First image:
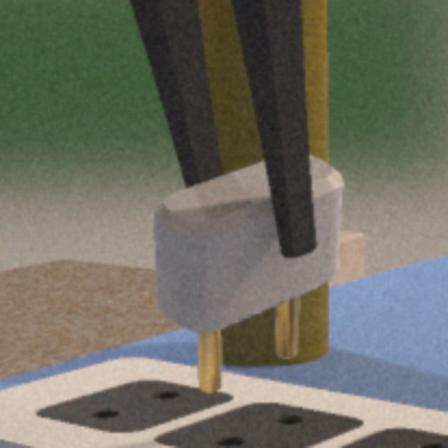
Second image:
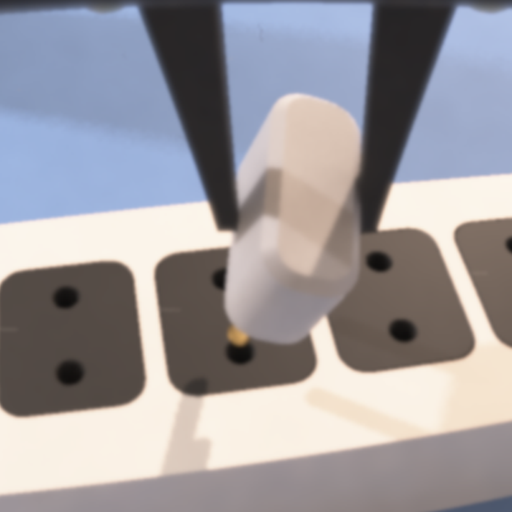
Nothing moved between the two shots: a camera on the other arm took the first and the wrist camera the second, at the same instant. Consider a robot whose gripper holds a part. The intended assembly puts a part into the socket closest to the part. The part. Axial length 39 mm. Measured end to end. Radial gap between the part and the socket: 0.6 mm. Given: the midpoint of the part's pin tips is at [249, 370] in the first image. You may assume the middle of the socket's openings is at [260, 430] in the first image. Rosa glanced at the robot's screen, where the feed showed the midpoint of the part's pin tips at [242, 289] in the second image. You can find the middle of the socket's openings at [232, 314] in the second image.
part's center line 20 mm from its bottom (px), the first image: [249, 279]
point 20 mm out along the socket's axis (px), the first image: [258, 331]
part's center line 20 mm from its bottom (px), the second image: [277, 240]
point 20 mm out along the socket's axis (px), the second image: [233, 249]
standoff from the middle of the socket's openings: 13.2 mm
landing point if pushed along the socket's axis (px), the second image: [240, 330]
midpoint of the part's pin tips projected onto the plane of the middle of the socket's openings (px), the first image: [250, 436]

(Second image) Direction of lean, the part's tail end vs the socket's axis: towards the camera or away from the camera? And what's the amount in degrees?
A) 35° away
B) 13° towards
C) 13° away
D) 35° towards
B

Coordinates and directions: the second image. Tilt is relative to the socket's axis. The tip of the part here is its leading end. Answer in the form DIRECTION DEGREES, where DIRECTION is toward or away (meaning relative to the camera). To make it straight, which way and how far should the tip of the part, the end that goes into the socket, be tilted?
toward 13

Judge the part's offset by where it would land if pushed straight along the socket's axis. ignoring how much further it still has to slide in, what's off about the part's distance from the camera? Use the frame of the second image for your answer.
it's too close

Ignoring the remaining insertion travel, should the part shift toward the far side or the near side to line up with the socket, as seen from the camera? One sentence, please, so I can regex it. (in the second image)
It should shift toward the far side.

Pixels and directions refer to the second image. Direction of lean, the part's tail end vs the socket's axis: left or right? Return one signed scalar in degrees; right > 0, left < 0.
16

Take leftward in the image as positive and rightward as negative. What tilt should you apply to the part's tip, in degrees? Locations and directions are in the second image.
-16°

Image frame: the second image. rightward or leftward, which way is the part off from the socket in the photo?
rightward

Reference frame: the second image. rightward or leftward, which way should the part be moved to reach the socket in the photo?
leftward

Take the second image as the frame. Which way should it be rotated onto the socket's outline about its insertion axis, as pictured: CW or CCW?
CCW

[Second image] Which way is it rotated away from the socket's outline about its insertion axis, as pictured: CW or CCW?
CW

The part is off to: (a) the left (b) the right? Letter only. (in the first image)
a

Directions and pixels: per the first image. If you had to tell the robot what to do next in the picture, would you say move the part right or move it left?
I'd say move it right.

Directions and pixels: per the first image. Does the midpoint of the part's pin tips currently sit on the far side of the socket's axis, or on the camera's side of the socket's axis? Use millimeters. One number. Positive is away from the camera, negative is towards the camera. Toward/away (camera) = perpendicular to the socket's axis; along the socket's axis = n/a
-4.0

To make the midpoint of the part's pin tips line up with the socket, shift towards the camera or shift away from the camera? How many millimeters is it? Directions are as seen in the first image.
4.0 mm away
